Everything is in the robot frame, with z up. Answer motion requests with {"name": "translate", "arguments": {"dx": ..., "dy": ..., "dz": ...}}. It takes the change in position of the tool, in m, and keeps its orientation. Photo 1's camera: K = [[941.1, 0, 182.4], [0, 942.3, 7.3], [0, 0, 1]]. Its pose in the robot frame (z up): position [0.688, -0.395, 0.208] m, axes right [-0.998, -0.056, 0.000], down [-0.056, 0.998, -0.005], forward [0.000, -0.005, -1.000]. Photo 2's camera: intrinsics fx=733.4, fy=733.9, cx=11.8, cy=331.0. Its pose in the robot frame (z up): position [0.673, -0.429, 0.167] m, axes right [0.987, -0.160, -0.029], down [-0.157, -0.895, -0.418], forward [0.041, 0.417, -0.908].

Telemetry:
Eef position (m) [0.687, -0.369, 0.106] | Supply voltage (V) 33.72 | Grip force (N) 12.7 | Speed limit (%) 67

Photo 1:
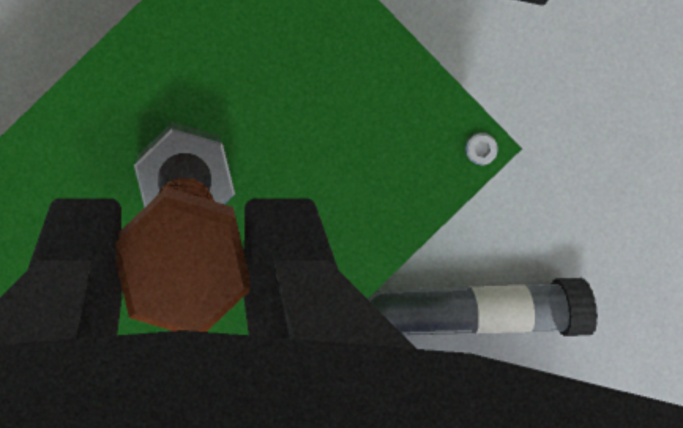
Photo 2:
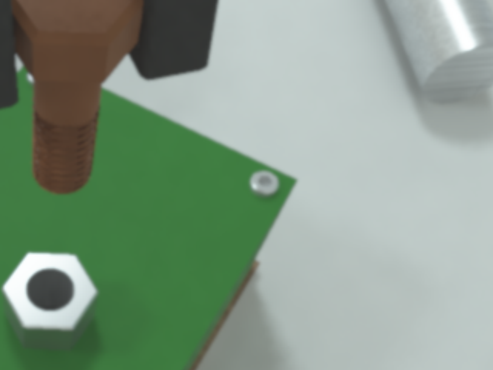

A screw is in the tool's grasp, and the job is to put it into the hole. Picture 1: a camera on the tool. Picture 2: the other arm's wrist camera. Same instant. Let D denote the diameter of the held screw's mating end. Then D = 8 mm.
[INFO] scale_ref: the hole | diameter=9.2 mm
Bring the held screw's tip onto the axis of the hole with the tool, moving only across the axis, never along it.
{"name": "translate", "arguments": {"dx": 0.000, "dy": 0.003, "dz": 0.000}}

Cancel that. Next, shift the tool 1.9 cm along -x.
{"name": "translate", "arguments": {"dx": -0.019, "dy": 0.000, "dz": 0.000}}
